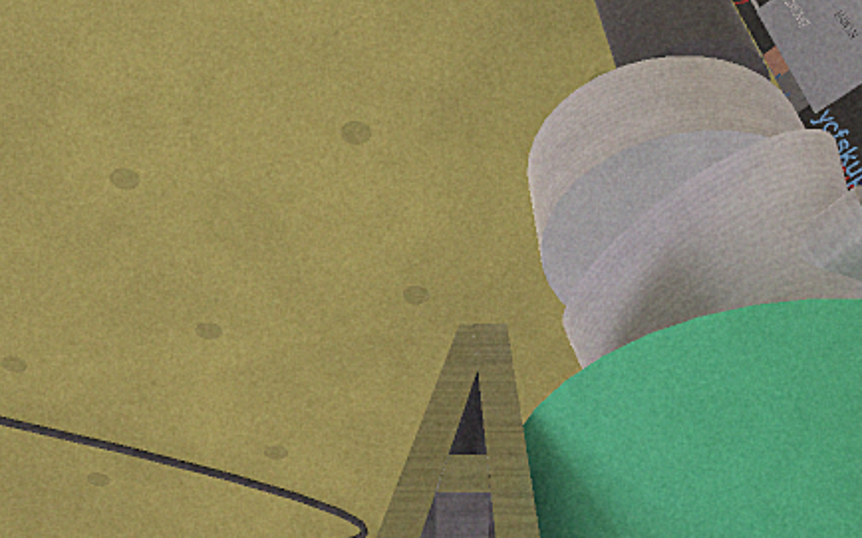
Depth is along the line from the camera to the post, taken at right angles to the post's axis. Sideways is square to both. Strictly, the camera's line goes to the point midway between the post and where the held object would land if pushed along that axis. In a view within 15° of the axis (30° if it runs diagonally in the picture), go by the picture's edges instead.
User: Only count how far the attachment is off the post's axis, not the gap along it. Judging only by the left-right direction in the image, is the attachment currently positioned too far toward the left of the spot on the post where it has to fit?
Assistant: Yes

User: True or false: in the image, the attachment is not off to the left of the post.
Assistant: False

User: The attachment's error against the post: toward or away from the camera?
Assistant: Toward

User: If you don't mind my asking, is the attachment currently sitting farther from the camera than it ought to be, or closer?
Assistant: closer

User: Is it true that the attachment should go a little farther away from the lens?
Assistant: Yes
